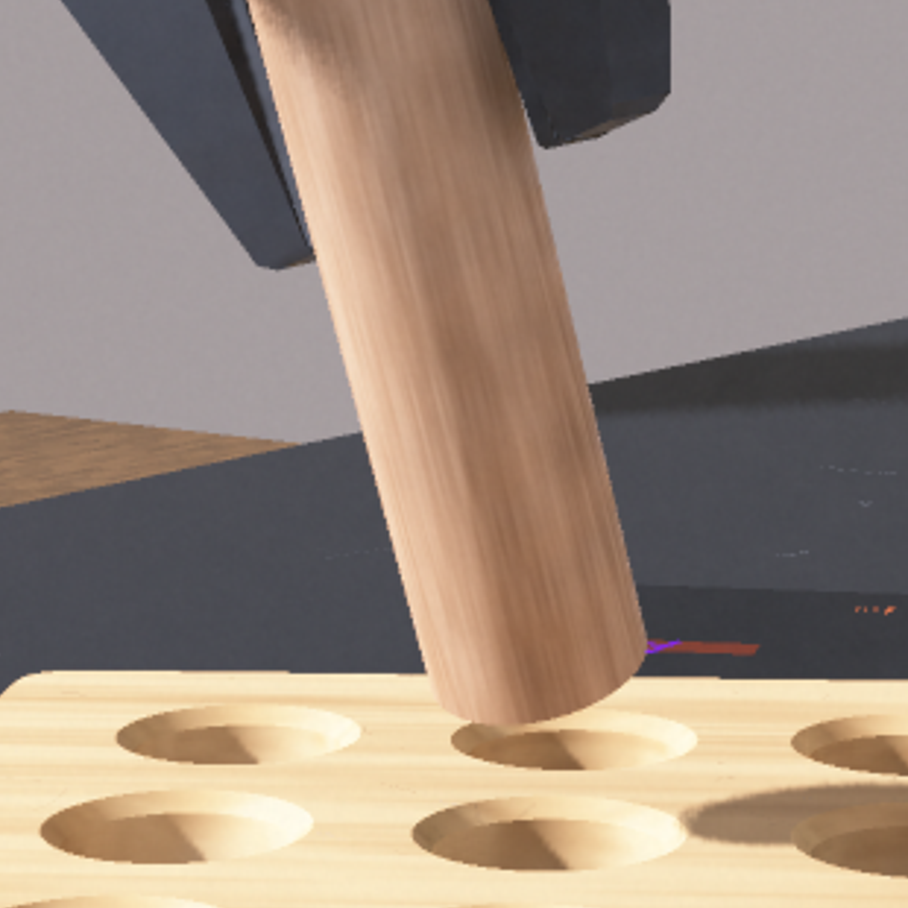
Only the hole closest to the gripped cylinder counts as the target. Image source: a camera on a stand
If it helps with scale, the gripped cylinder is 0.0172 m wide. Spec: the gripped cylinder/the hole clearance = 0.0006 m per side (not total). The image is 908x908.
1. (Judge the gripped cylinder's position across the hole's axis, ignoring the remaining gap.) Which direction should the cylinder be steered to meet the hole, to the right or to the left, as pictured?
It should be steered to the right.
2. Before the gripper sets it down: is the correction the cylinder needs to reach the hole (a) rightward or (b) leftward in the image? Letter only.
a
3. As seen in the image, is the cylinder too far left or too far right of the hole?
Too far left
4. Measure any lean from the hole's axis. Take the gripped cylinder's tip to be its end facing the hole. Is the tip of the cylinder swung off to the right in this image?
Yes.
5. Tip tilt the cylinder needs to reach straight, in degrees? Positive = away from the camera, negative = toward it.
-18°
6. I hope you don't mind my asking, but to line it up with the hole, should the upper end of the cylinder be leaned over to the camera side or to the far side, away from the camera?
Far side
